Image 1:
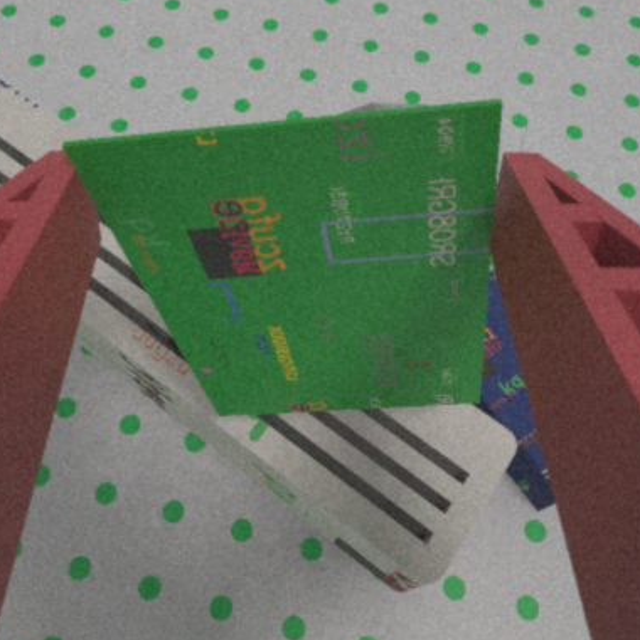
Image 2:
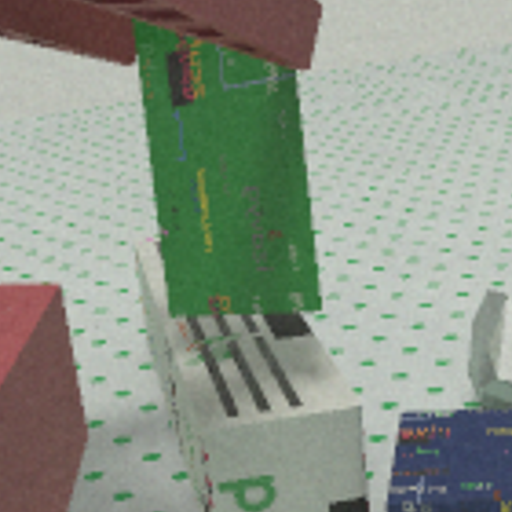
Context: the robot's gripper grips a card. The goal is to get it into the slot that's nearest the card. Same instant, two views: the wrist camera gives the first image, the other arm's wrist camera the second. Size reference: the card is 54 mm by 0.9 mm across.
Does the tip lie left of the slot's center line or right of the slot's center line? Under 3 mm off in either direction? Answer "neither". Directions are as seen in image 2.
neither

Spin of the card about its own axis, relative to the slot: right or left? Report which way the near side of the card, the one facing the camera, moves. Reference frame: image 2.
Right

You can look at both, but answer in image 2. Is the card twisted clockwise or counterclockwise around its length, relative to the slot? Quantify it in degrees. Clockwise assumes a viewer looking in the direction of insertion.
Counterclockwise, 36 degrees

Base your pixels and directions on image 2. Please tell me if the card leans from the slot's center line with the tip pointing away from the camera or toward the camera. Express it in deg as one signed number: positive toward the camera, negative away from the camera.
14

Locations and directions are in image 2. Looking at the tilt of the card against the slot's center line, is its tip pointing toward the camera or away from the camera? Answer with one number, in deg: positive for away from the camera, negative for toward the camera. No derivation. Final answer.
-14
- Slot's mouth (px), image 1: [342, 429]
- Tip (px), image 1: [346, 408]
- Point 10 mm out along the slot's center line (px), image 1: [345, 419]
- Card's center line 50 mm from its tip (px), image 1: [314, 280]
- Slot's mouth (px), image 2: [246, 373]
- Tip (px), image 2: [242, 314]
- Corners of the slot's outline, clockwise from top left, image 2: [225, 341], [235, 340], [272, 410], [259, 412]
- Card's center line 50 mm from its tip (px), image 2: [218, 112]
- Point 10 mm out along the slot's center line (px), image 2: [242, 336]
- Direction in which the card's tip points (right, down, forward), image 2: [0.10, 0.99, 0.14]
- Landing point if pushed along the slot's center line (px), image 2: [248, 372]
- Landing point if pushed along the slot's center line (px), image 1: [341, 426]

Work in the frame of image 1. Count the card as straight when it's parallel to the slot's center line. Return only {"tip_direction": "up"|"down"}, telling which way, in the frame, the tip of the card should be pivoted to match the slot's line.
{"tip_direction": "up"}

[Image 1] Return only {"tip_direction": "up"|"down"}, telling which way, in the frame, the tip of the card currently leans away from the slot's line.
{"tip_direction": "down"}
